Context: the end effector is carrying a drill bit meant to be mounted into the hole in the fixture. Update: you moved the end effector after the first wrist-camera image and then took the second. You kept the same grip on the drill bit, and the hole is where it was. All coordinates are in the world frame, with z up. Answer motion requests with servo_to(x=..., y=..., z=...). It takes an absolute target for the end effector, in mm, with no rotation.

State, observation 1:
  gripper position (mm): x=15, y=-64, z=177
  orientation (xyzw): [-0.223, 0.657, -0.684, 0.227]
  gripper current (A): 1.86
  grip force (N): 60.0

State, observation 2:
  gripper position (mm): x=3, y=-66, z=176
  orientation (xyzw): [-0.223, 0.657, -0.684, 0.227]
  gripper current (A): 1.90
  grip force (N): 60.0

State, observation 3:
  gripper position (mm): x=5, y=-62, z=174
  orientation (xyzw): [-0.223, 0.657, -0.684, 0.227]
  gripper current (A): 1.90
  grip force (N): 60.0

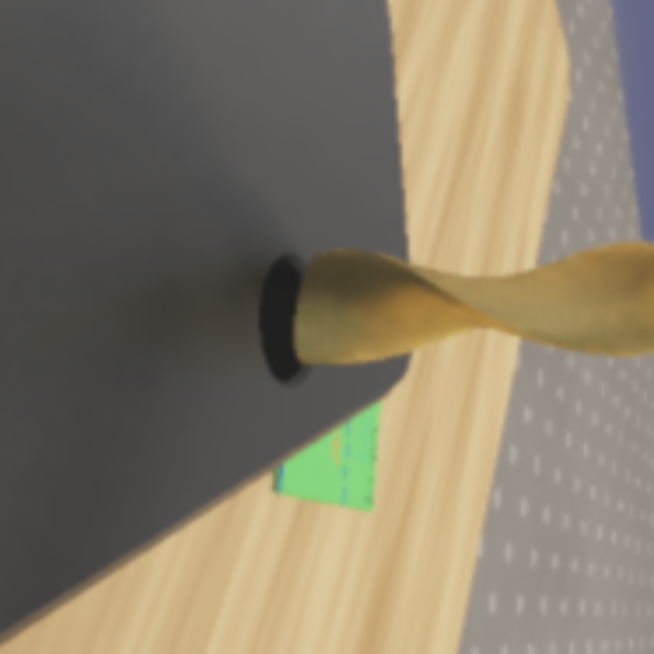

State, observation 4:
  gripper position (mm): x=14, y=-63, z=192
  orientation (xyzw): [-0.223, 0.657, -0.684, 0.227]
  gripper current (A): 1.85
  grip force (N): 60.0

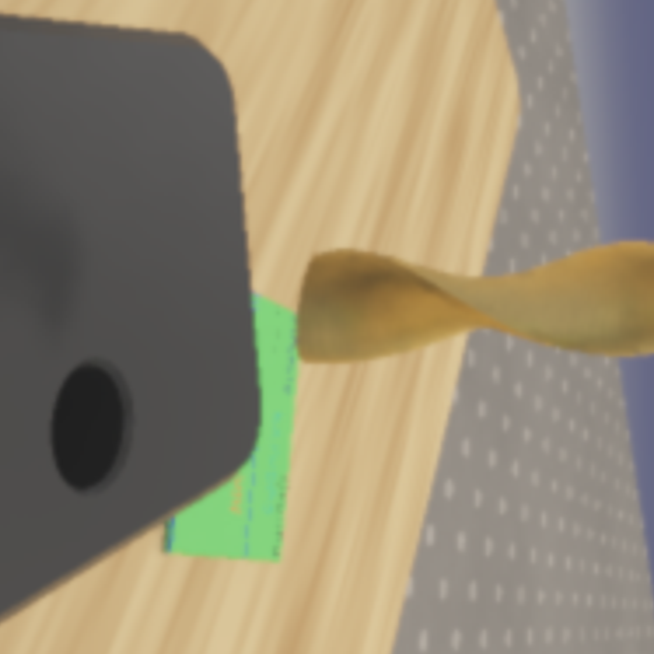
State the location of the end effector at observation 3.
x=5, y=-62, z=174
